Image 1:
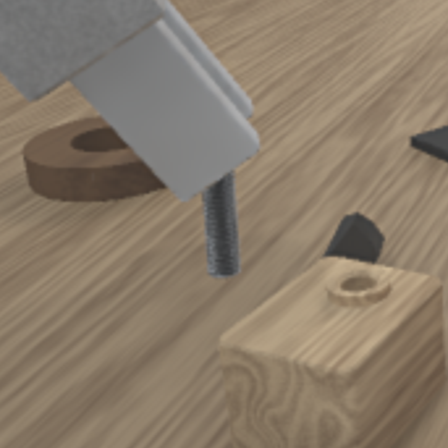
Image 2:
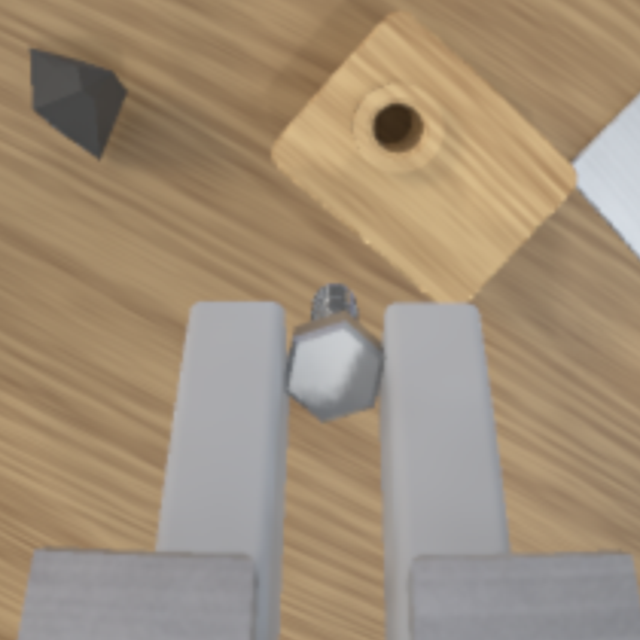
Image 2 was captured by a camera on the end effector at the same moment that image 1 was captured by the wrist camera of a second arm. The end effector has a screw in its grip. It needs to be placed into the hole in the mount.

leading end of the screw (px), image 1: (224, 272)
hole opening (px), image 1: (358, 280)
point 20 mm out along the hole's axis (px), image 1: (352, 208)
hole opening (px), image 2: (398, 128)
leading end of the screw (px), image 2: (334, 303)
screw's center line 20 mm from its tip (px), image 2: (334, 332)
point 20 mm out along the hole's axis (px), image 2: (408, 135)
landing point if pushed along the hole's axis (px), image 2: (334, 299)
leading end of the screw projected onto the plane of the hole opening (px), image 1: (225, 281)
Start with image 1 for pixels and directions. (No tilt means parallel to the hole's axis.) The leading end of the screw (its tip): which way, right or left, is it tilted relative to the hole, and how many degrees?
Left, 3°
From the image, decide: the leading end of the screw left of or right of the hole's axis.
left
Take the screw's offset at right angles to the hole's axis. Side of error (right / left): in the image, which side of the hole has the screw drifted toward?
Left
